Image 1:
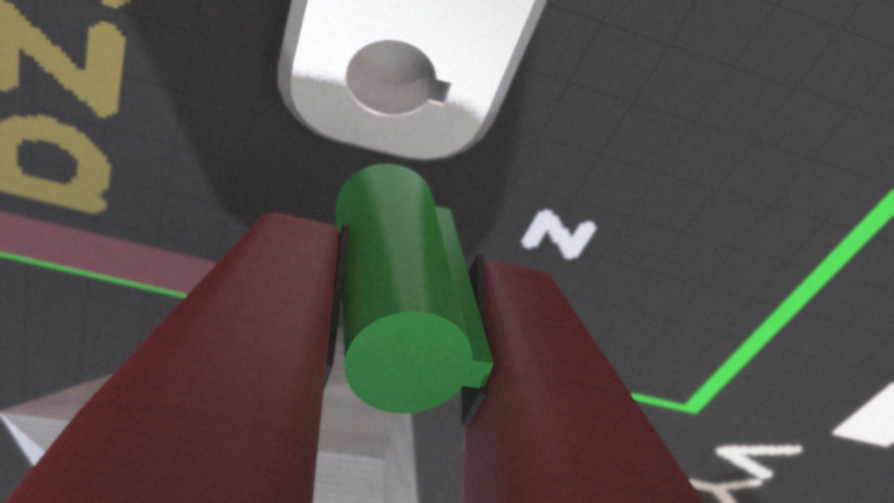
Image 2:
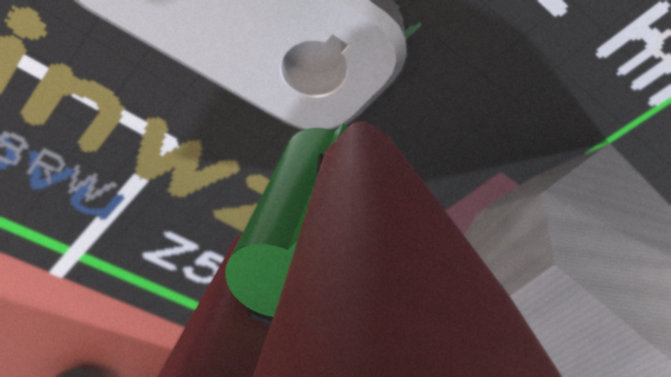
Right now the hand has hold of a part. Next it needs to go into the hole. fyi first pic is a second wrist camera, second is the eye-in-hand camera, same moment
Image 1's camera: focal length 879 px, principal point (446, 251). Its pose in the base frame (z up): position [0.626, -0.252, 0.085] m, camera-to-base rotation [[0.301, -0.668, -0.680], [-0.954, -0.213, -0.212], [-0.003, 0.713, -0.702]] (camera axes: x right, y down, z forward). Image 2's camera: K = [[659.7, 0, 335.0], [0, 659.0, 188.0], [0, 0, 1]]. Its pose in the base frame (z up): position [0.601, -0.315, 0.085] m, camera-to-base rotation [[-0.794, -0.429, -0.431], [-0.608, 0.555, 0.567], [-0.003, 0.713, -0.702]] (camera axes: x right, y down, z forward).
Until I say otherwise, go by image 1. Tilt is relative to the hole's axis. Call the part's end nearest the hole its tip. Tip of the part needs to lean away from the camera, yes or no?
No

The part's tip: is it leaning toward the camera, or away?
away

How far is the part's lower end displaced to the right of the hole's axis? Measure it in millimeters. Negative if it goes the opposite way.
+0.5

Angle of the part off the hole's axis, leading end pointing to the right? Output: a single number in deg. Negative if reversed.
-6

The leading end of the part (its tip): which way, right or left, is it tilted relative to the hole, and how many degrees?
Left, 6°

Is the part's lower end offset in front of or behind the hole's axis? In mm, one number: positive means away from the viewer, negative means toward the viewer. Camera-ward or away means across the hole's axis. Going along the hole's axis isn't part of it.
+1.4

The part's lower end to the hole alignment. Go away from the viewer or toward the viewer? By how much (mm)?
toward, 1.4 mm
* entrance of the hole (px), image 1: (391, 79)
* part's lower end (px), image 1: (385, 208)
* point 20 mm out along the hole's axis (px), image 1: (381, 192)
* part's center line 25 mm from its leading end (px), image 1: (407, 357)
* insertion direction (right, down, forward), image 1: [0.00, -0.71, 0.70]
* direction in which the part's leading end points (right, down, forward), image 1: [-0.13, -0.51, 0.85]
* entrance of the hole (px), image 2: (314, 69)
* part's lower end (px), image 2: (320, 159)
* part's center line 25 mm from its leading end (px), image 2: (273, 277)
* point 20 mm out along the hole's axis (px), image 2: (310, 154)
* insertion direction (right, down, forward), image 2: [0.00, -0.71, 0.70]
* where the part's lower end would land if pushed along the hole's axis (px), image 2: (323, 71)
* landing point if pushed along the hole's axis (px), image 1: (394, 90)
